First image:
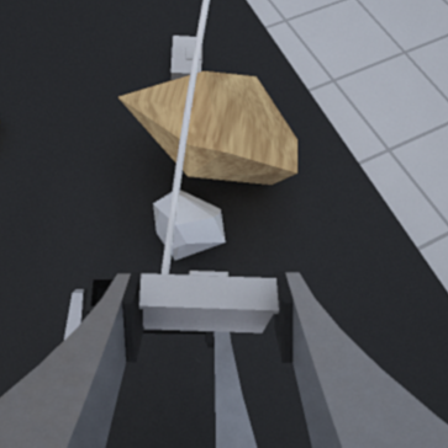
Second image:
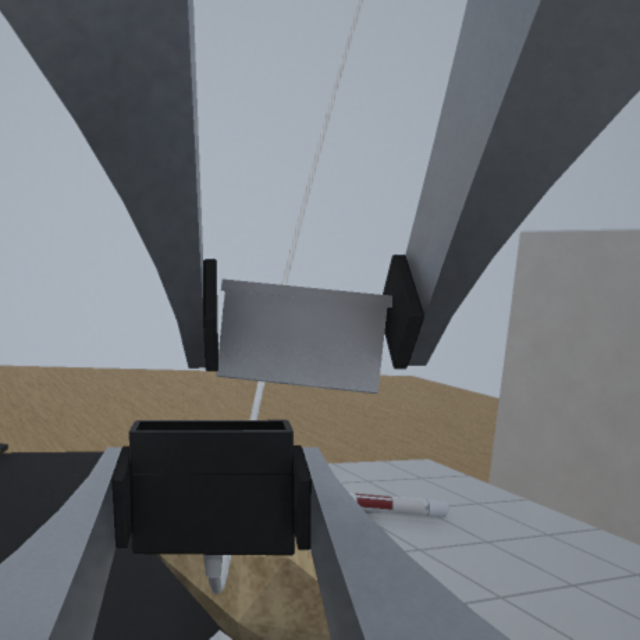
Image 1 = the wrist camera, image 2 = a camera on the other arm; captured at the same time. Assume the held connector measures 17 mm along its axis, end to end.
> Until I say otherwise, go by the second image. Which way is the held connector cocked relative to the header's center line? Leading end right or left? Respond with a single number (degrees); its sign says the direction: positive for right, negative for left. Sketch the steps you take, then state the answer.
Leading end at (294, 383)
10 mm back along its center line: (299, 328)
If it were straight, that would be at (293, 328)
The difference has a component of 6.6 px right
At about 5.64 px/mm, that's 6.6 / 5.64 = 1.2 mm
Its tail end leans asin(1.2 / 10) = 7° that way, so its leading end points left
Answer: -7

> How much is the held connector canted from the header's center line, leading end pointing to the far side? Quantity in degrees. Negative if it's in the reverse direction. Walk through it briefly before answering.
If it were straight, the held connector would be seen about 80° from end-on
It's seen about 84° from end-on
Its tail end leans 84 - 80 = 4° to the far side, so its leading end points to the near side
Answer: -4

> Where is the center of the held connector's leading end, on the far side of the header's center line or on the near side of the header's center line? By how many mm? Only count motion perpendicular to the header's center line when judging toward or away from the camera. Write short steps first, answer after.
The second image: leading end at (294, 383), header at (210, 425)
The first image: leading end at (202, 317), header at (145, 292)
Let g be the gap along the axis, d the offset away from the second image's camera, and s the offset to the right in the second image
s ≈ 15.8 mm
In the second image it looks 7.4 mm out along the axis: 0.97 g + 0.23 d - 0.01 s = 7.4
In the first image it looks -10.4 mm out along the axis: 0.32 g + 0.86 d - 0.4 s = -10.4
Solving: g = 9.8 mm, d = -8.4 mm
Answer: near side, 8.4 mm

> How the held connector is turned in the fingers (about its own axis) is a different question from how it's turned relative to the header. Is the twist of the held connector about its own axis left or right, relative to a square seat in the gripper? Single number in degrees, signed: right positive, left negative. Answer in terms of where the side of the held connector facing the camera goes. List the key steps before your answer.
Across its leading end, its midline runs from (216, 374) to (373, 391)
Square in the fingers, that would run from (216, 374) to (373, 391)
So it's rolled about 0°
Answer: 0

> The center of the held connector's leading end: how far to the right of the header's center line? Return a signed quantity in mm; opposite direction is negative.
15.8

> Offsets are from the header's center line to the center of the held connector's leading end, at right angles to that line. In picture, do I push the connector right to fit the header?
No
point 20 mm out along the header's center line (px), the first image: (135, 266)
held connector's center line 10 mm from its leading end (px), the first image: (206, 303)
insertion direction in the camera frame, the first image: [0.08, 0.52, 0.85]
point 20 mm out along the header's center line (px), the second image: (208, 324)
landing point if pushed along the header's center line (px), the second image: (294, 437)
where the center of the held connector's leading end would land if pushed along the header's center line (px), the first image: (203, 327)
